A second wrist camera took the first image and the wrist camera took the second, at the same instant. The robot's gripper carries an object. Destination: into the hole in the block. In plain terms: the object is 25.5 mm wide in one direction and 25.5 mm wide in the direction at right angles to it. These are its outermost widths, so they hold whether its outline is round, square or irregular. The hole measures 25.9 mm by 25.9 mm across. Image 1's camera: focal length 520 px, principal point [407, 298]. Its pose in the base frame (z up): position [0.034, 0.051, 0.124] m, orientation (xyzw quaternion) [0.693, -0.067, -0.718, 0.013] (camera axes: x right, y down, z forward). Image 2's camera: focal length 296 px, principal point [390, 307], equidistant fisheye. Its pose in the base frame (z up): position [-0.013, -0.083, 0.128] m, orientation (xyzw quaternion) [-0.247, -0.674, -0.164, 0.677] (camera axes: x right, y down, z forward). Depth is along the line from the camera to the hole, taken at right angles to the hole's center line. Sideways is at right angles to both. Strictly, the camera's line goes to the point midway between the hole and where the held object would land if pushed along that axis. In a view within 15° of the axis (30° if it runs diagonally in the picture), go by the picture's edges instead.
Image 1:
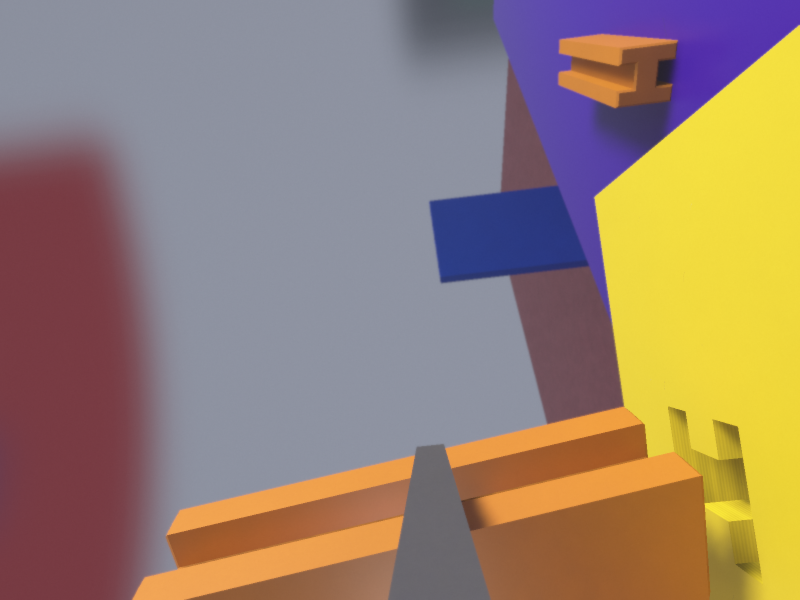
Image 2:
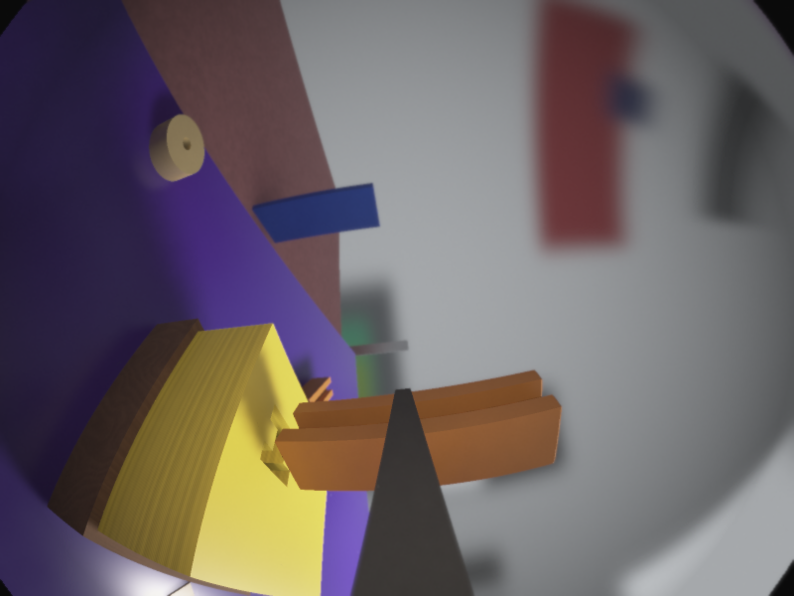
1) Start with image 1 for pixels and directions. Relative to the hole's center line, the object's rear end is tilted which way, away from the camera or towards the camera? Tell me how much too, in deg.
towards, 1°
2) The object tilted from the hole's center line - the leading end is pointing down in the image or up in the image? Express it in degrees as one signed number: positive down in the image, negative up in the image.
-7
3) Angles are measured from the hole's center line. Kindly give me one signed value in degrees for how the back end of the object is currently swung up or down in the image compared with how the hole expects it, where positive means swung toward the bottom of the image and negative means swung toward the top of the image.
+7°
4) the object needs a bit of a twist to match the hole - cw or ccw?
ccw
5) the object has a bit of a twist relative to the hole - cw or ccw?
cw
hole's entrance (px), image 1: [708, 483]
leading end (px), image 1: [667, 493]
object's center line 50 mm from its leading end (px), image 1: [413, 555]
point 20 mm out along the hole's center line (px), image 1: [604, 493]
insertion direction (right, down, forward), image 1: [0.99, -0.11, -0.03]
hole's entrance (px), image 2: [280, 446]
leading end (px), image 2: [297, 445]
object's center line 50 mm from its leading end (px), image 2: [423, 438]
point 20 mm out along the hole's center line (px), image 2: [326, 447]
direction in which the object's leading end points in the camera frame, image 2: [-0.98, 0.17, 0.14]
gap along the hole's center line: 8.1 mm
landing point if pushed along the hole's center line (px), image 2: [279, 445]
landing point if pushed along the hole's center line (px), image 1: [709, 489]
